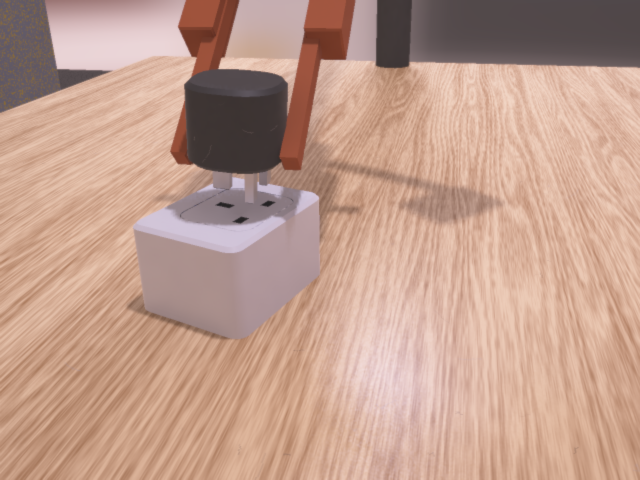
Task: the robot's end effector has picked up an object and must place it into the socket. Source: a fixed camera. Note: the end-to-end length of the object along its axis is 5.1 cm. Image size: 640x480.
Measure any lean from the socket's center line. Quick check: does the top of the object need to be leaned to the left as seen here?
Yes.
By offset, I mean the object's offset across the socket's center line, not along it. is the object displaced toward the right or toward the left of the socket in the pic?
toward the right
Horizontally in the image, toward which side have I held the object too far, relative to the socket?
The right.
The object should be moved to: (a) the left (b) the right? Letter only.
a
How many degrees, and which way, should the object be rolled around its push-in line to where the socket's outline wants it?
18° clockwise.
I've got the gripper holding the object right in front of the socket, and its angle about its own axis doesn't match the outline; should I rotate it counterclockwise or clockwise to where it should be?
Rotate it 18° clockwise.
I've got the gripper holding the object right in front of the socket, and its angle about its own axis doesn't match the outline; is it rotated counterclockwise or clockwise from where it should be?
It's rotated 18° counterclockwise from where it should be.
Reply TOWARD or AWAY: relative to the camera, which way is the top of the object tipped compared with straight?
TOWARD
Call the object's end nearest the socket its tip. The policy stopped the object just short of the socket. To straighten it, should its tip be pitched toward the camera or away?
Its tip should be pitched toward the camera.
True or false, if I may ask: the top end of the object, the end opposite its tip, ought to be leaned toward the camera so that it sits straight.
False
